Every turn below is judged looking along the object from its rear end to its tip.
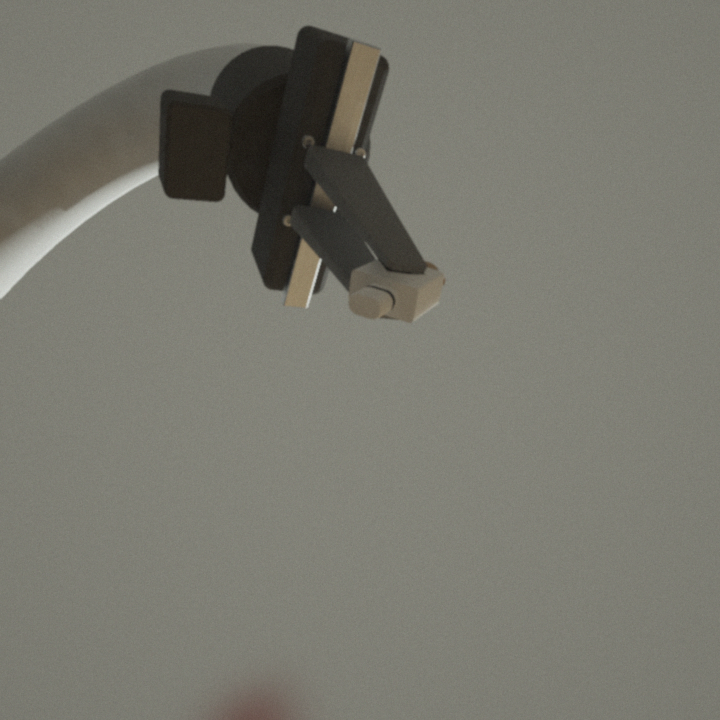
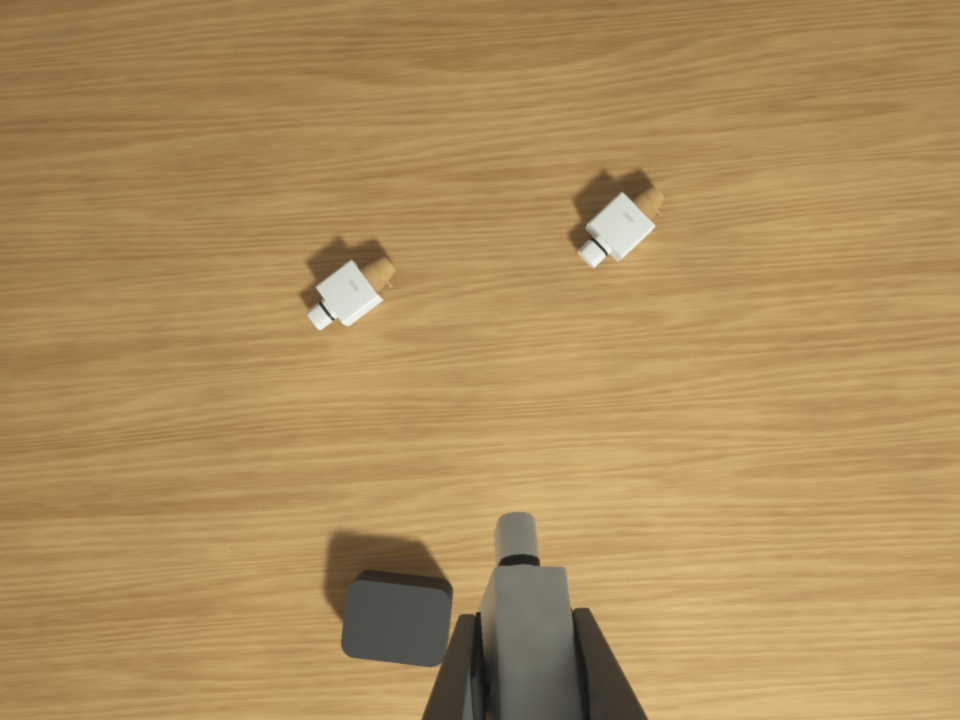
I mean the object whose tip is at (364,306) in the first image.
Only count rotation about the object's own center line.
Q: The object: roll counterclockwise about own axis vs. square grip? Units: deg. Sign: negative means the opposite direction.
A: -11.3
